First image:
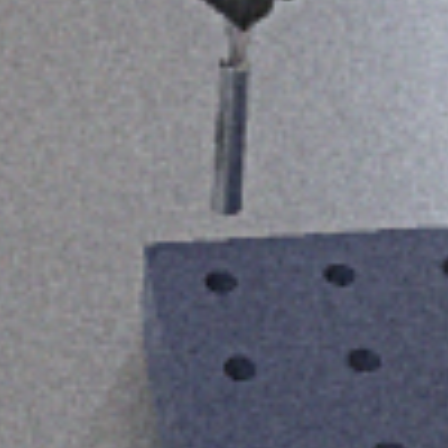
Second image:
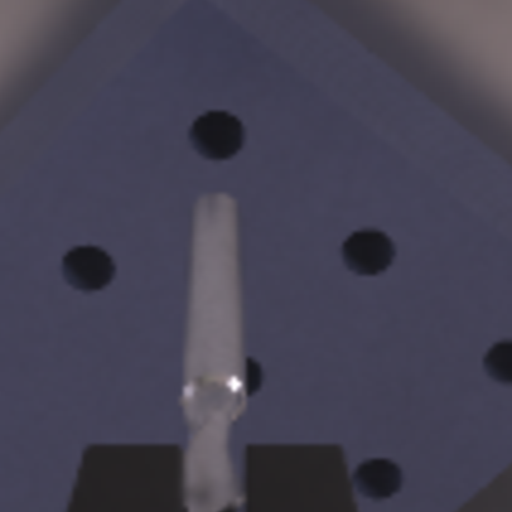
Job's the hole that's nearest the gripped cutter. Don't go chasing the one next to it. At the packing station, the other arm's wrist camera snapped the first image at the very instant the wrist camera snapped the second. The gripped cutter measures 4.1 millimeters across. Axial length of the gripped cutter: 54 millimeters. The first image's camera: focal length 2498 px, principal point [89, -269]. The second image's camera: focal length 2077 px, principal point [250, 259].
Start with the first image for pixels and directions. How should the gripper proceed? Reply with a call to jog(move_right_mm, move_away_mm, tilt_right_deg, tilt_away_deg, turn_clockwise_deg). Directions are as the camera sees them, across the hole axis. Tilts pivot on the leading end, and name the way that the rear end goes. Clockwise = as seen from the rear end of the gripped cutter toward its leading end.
jog(-0.1, -0.1, 0, -1, 0)
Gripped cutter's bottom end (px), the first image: [225, 208]
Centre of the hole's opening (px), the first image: [220, 281]
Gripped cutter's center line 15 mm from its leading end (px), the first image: [231, 116]
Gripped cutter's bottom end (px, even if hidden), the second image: [216, 215]
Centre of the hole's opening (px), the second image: [217, 135]
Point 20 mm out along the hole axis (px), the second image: [212, 267]
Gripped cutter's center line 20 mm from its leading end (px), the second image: [214, 368]
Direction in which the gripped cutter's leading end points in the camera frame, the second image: [-0.01, -0.51, 0.86]
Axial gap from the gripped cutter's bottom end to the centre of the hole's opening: 12.6 mm
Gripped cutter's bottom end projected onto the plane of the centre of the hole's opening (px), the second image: [218, 135]
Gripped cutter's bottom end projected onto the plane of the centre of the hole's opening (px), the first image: [221, 281]
